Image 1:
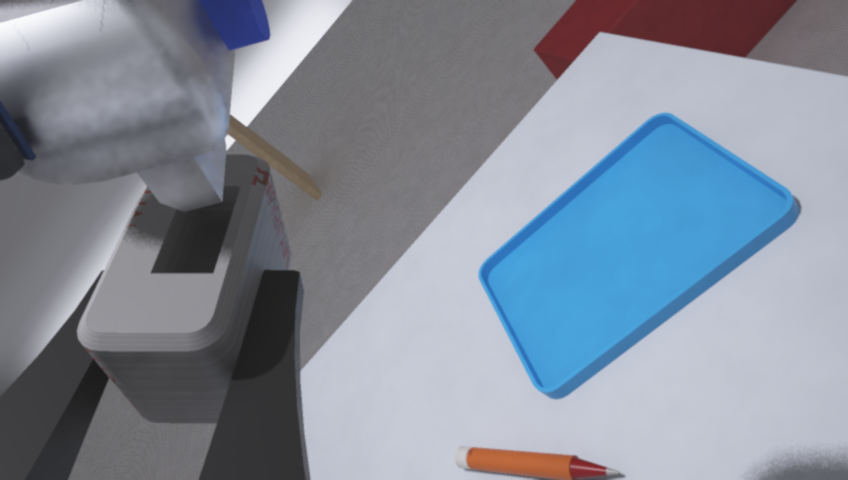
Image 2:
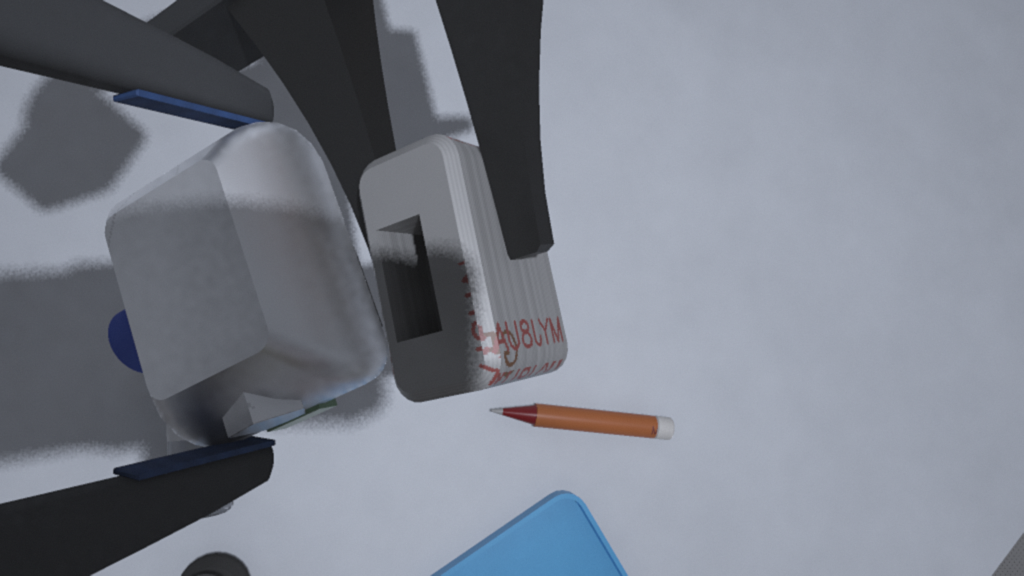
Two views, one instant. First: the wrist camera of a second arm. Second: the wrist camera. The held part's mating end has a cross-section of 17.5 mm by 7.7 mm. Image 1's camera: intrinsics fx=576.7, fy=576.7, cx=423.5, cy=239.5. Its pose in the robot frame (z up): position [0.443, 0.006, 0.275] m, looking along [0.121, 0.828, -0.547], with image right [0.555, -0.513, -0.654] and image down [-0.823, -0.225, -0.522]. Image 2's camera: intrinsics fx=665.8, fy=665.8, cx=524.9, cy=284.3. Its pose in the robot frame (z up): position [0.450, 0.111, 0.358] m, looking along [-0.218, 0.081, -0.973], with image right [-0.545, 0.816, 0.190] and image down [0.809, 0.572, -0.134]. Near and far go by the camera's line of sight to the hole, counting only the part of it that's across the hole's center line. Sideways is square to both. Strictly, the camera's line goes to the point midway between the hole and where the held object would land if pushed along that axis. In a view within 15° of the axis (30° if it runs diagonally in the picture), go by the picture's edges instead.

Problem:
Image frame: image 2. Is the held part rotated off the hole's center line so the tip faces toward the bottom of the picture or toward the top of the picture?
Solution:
Down

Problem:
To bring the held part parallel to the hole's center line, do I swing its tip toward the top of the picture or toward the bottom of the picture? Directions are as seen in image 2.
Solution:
Up

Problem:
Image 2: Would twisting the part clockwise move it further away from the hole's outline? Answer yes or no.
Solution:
No

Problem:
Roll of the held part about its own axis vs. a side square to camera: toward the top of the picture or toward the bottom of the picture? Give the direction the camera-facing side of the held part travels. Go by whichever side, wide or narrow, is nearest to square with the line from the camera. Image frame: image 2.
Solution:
Up

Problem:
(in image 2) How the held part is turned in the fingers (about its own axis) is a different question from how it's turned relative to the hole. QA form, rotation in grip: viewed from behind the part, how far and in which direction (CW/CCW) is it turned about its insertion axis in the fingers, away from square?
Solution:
24° CCW

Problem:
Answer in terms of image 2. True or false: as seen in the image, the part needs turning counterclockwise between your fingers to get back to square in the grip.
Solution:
False

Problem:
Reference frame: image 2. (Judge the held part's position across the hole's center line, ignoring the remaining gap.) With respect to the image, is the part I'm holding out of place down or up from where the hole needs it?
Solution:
down

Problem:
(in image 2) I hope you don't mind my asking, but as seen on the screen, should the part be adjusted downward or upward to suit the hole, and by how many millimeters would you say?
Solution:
Upward, 2.4 mm

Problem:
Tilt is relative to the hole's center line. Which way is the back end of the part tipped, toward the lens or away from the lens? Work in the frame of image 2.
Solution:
Toward the lens

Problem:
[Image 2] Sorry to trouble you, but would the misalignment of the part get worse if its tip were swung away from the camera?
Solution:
Yes

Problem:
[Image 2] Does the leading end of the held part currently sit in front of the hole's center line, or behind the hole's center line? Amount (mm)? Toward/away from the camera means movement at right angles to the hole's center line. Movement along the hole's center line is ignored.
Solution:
Behind, 3.0 mm

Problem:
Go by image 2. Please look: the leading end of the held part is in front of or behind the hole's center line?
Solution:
Behind
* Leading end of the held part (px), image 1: (206, 177)
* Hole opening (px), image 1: (198, 226)
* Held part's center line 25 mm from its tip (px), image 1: (110, 28)
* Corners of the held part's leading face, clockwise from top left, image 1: (192, 156), (226, 147), (222, 201), (184, 211)
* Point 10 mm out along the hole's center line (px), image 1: (179, 181)
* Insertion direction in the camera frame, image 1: [0.00, 0.66, 0.75]
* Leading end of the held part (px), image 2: (354, 294)
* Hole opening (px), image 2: (408, 279)
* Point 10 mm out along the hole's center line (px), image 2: (365, 278)
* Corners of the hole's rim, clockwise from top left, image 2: (375, 230), (419, 213), (442, 330), (397, 342)
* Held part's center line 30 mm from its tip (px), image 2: (201, 281)
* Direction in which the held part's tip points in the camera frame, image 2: [0.33, 0.06, 0.94]
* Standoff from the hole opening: 9.3 mm
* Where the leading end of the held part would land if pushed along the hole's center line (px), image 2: (393, 293)
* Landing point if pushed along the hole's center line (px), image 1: (222, 219)
